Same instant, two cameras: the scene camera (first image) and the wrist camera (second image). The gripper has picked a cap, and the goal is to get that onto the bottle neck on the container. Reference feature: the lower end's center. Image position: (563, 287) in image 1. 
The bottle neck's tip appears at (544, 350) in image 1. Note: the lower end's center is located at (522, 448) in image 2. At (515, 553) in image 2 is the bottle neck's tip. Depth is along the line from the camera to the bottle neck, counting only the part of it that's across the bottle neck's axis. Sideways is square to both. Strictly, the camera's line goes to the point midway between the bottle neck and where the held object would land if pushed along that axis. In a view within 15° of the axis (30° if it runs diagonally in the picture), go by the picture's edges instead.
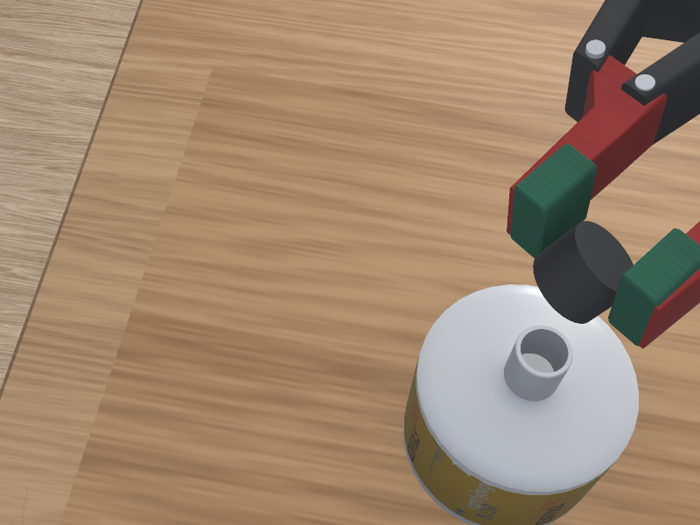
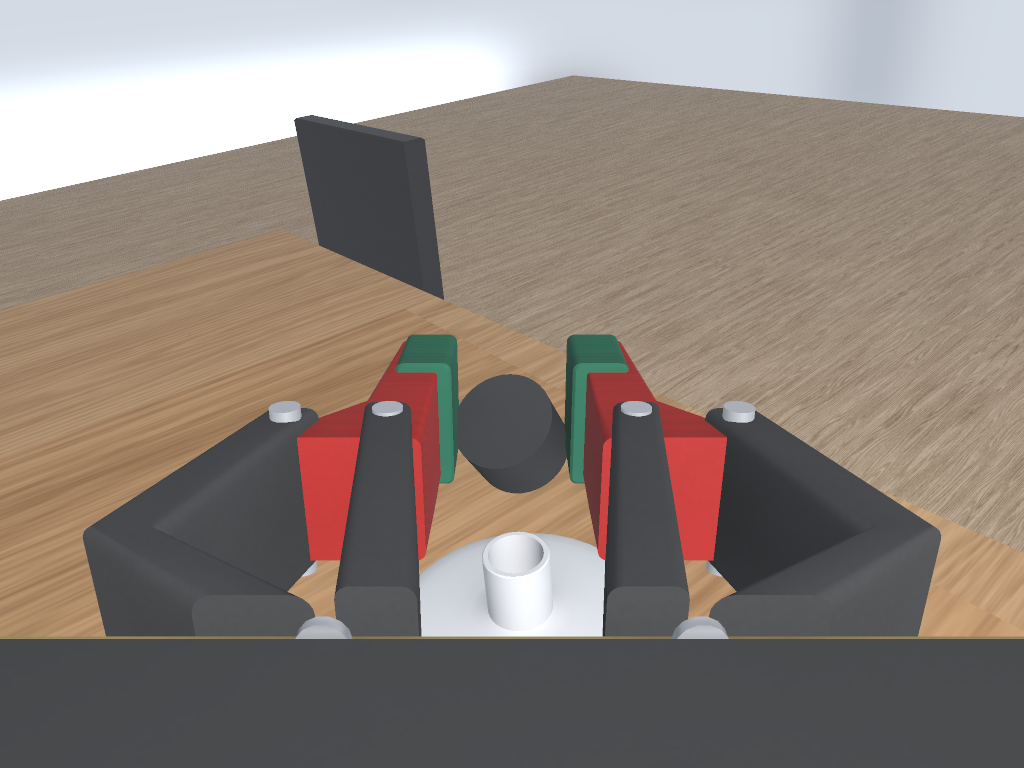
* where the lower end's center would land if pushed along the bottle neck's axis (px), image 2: (530, 554)
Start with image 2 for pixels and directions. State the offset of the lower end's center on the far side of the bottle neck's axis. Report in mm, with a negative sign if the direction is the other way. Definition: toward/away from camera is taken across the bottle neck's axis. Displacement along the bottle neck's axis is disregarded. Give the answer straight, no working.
-0.8
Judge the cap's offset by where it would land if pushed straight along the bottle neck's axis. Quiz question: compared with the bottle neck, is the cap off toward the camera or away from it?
Toward it
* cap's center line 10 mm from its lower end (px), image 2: (508, 428)
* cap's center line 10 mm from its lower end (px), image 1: (593, 265)
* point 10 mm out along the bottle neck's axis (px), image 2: (512, 519)
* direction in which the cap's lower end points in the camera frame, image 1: [-0.57, 0.53, 0.62]
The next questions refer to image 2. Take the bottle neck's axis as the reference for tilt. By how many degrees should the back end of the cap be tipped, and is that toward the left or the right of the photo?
15°, toward the right.
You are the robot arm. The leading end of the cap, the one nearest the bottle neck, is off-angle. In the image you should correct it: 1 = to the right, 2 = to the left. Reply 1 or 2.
2
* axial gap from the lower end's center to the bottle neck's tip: 29.2 mm
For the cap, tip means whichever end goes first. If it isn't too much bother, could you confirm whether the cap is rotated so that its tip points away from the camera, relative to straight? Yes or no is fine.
Yes
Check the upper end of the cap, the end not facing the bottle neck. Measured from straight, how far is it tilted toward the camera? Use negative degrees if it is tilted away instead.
31°
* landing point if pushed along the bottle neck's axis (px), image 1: (536, 340)
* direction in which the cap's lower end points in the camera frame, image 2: [0.30, 0.46, 0.84]
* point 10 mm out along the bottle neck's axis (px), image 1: (553, 334)
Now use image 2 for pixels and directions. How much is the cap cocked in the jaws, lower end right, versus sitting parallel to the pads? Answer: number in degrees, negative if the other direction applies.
+17
